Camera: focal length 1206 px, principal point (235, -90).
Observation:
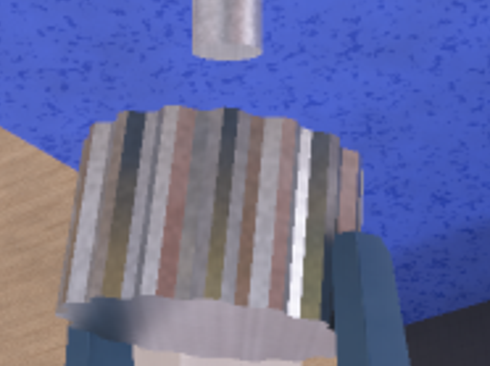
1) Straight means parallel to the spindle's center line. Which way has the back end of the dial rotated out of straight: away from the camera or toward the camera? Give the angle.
Toward the camera, 9.0°
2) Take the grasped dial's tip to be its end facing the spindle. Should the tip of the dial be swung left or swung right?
It should be swung left.
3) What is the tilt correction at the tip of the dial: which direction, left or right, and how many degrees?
Left, 5.3°
